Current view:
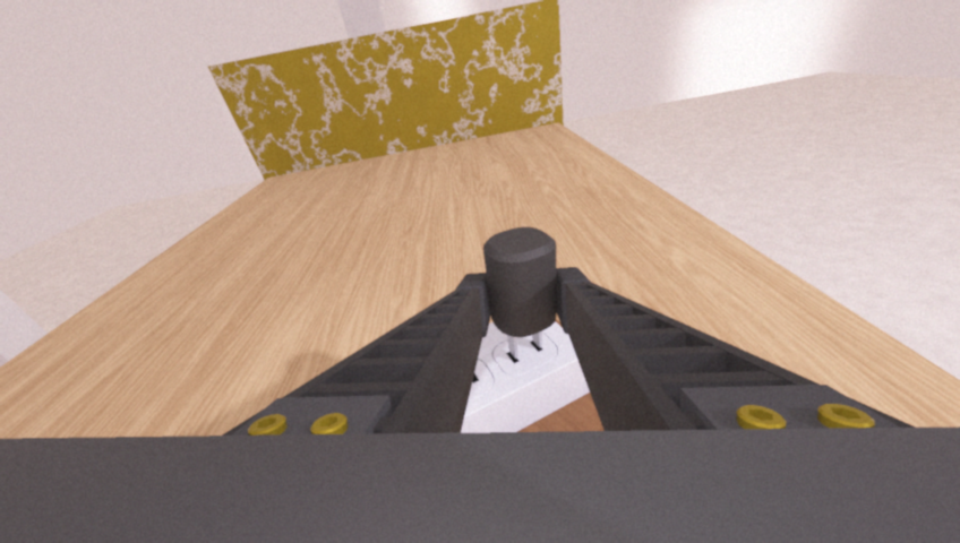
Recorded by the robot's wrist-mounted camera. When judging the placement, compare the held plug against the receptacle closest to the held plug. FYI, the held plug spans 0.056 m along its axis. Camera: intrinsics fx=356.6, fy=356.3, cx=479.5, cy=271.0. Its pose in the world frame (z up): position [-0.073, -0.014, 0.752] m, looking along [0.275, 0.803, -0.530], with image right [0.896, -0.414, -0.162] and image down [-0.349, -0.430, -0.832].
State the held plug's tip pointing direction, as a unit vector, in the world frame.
[-0.06, 0.00, -1.00]
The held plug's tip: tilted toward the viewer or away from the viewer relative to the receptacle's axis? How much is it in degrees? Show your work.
If it were straight, the held plug would be seen about 45° from end-on
It's seen about 47° from end-on
Its rear end leans 47 - 45 = 2° away from the viewer, so its tip points toward the viewer
=> toward, 2 degrees
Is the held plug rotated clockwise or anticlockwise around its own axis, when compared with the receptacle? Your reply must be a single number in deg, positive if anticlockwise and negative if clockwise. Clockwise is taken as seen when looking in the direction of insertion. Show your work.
Across its tip, its midline runs from [512, 354] to [538, 343]
Matched to the receptacle, that would run from [512, 354] to [538, 343]
So it's rolled about 0°
=> 0
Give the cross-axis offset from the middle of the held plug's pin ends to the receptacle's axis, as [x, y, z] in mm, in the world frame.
[-0.7, 0.0, 0.0]
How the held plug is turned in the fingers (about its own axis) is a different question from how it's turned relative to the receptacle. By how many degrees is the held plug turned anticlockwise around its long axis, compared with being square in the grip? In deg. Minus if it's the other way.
28
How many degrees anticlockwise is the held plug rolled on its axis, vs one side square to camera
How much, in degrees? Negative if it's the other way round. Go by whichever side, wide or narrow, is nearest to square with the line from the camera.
28
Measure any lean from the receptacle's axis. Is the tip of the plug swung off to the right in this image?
No.
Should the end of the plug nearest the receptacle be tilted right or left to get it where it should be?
right
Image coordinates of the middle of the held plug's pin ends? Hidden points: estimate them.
[525, 348]
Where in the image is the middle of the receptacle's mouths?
[524, 351]
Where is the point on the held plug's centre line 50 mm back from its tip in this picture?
[519, 253]
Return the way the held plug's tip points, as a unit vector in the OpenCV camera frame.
[0.11, 0.85, 0.51]
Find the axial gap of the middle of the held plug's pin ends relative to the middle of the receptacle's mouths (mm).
1.2 mm
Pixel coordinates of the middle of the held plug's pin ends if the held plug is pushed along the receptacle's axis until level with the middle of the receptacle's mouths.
[525, 350]
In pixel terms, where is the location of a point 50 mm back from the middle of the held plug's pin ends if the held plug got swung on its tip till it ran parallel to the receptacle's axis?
[513, 255]
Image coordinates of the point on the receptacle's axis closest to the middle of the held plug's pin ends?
[524, 349]
